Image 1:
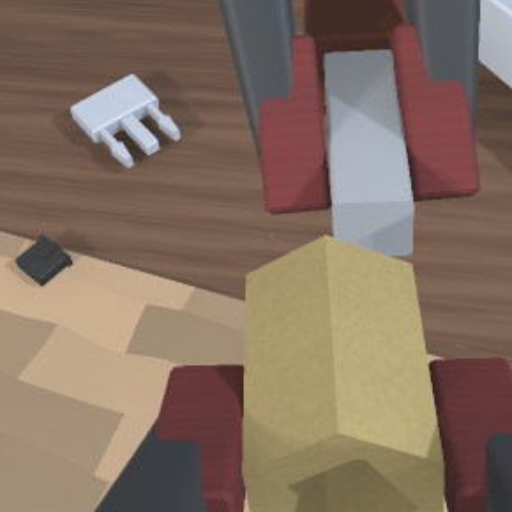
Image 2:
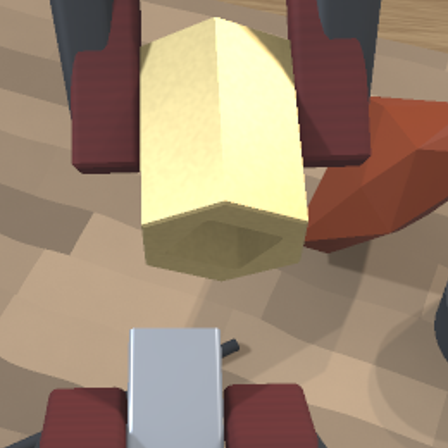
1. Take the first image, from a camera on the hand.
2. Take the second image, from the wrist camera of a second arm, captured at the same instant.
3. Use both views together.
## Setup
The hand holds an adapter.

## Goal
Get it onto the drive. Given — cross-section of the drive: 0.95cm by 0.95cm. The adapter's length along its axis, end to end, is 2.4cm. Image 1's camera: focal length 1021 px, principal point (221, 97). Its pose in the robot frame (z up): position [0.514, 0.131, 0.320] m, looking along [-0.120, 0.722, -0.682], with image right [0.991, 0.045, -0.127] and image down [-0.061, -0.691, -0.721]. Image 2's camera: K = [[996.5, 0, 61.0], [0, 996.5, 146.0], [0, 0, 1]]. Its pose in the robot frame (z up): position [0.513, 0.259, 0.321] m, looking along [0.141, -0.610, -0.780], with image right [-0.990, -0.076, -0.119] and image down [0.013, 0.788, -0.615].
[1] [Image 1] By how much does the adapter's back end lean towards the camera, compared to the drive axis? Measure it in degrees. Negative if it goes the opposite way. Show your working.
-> If it were straight, the adapter would be seen about 51° from end-on
It's seen about 48° from end-on
Its back end leans 51 - 48 = 3° nearer to the camera, so its leading end points further from the camera
Final answer: 3
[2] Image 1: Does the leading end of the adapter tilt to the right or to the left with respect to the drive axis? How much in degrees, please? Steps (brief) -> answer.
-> Leading end at (331, 299)
20 mm back along its center line: (342, 458)
If it were straight, that would be at (339, 464)
The difference has a component of 3.4 px to the right
At about 10.52 px/mm, that's 3.4 / 10.52 = 0.3 mm
Its back end leans asin(0.3 / 20) = 1° that way, so its leading end points to the left
Final answer: left, 1°
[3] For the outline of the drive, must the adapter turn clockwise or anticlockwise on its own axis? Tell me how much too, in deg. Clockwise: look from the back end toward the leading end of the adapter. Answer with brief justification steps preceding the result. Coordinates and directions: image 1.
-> Across its leading end, its midline runs from (260, 333) to (406, 264)
Matched to the drive, that would run from (244, 303) to (419, 296)
So it's rolled about 32° anticlockwise
Final answer: clockwise, 32°
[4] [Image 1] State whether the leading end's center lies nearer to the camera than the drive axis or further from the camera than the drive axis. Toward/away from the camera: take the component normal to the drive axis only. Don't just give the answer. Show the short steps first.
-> Image 1: leading end at (331, 299), drive at (373, 230)
Image 2: leading end at (223, 246), drive at (176, 346)
Let g be the gap along the axis, d the offset away from image 1's camera, and s the offset to the right in image 1
s ≈ -5.3 mm
In image 1 it looks 7.3 mm out along the axis: 0.73 g + 0.68 d + 0.02 s = 7.3
In image 2 it looks 11.1 mm out along the axis: 0.92 g - 0.39 d - 0.01 s = 11.1
Solving: g = 11.4 mm, d = -1.4 mm
Final answer: nearer
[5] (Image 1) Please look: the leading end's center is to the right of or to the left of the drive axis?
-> left
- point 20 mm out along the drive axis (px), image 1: (386, 371)
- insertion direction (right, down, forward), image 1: [0.04, -0.64, 0.77]
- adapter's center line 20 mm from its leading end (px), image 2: (215, 97)
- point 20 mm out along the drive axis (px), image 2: (175, 188)
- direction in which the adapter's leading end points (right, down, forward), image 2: [-0.04, 0.86, -0.51]
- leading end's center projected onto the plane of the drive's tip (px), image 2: (226, 341)
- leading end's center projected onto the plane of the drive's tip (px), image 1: (327, 224)
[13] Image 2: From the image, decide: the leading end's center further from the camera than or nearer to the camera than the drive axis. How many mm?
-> nearer, 1.4 mm
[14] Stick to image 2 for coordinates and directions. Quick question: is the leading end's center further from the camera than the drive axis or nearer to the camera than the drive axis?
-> nearer
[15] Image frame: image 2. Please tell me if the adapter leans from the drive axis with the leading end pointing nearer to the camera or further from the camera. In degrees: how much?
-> further, 3°
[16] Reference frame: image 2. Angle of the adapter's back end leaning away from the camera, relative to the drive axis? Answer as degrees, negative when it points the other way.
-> -3
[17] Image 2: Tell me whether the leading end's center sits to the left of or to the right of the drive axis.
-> right
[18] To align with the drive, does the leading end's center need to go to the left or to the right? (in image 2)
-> left
